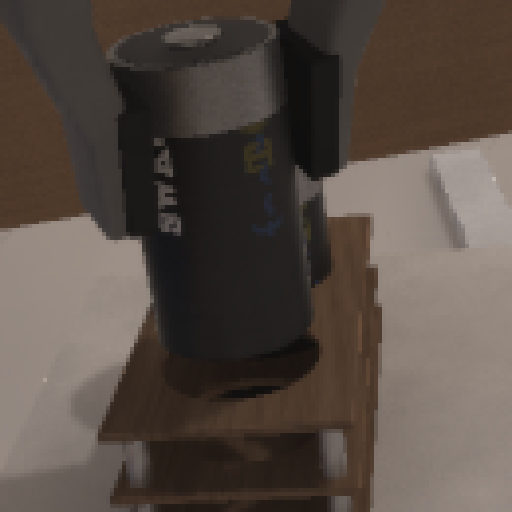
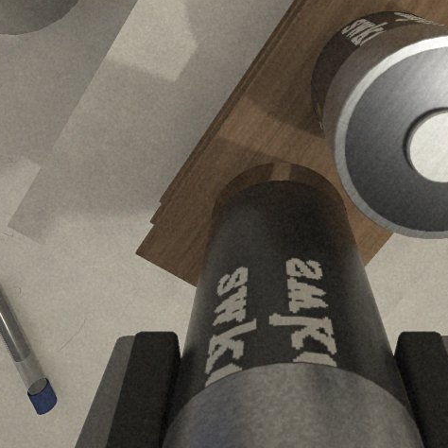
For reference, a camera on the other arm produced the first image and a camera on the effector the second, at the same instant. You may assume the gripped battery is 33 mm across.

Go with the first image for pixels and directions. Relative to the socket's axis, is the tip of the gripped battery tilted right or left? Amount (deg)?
0°

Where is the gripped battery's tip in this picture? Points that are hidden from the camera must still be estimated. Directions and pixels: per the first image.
(236, 322)

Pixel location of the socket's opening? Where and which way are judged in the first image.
(241, 358)

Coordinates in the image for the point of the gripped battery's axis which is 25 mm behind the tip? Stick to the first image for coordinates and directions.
(219, 212)

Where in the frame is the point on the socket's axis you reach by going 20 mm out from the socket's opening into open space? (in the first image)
(228, 272)

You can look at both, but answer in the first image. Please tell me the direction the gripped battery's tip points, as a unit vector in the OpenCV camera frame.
[0.13, 0.92, 0.38]

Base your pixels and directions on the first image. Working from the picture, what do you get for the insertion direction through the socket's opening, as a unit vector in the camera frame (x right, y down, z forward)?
[0.13, 0.92, 0.38]

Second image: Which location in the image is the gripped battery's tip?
(280, 245)

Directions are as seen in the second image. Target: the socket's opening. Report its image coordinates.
(279, 225)

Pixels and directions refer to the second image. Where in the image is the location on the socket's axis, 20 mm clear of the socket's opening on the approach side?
(282, 279)

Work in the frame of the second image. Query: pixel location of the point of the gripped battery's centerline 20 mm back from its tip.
(283, 309)

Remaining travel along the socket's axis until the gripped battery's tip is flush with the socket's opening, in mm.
8.5 mm

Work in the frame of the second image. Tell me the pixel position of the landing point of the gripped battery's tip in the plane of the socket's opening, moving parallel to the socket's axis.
(279, 225)

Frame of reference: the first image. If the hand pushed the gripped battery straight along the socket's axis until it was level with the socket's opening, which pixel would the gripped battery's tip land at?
(241, 358)
